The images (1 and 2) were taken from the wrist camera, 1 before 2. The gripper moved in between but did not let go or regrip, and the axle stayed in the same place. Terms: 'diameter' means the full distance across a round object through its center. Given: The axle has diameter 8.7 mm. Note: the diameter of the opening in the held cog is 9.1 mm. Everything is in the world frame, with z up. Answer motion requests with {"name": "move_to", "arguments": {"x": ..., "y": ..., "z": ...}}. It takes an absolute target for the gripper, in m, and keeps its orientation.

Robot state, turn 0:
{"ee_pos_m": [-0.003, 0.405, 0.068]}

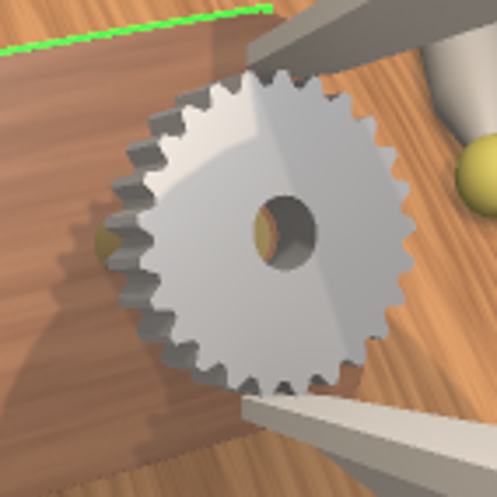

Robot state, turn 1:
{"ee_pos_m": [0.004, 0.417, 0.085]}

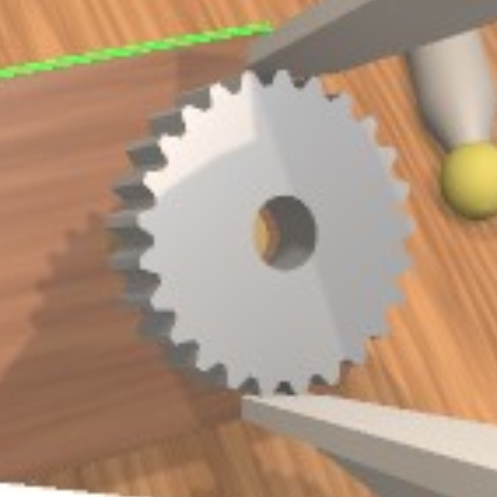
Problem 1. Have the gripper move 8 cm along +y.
{"name": "move_to", "arguments": {"x": 0.004, "y": 0.497, "z": 0.085}}
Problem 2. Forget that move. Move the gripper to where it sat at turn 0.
{"name": "move_to", "arguments": {"x": -0.003, "y": 0.405, "z": 0.068}}
